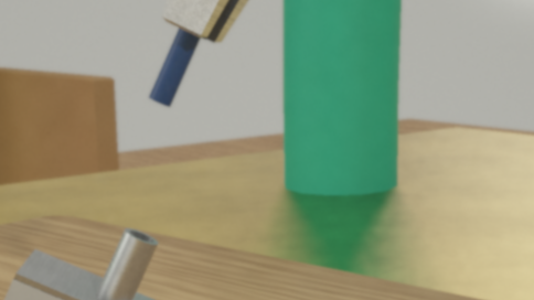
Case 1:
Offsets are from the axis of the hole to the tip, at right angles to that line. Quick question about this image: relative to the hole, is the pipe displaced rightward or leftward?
It's displaced leftward.
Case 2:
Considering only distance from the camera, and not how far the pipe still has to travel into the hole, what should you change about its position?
Move it closer to the camera
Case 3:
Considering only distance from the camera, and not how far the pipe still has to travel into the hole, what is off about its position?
It is too far from the camera
